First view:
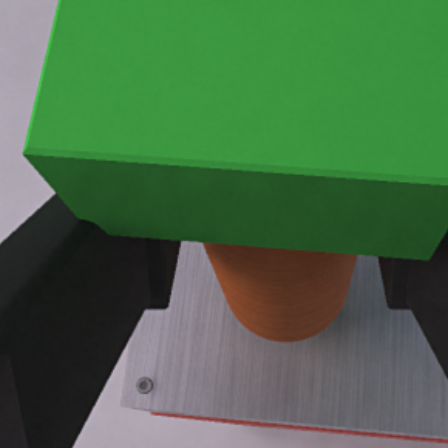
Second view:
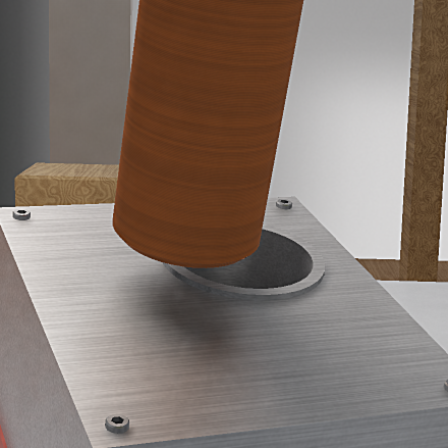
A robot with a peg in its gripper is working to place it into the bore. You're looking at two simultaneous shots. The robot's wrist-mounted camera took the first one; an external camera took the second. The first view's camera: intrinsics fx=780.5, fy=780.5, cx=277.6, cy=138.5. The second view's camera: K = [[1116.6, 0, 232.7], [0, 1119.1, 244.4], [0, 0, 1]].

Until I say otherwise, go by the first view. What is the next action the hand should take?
Swing the peg's back end 2° toward the bottom of the picture, pivoting on its tip. Move the peg 5 mm left and 17 mm toward the top of the picture. Then guide it straight in.
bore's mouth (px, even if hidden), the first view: [268, 222]
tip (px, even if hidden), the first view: [286, 280]
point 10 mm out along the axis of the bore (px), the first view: [267, 212]
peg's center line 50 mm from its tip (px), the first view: [282, 221]
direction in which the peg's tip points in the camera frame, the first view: [0.03, 0.39, 0.92]
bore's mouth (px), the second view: [243, 254]
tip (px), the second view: [185, 238]
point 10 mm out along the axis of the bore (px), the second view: [248, 214]
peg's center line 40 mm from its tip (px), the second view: [213, 55]
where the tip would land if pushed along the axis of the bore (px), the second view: [181, 271]
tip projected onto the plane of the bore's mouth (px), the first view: [286, 285]

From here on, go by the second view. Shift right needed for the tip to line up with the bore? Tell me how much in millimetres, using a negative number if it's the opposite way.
13

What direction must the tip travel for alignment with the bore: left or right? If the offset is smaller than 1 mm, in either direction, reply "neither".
right
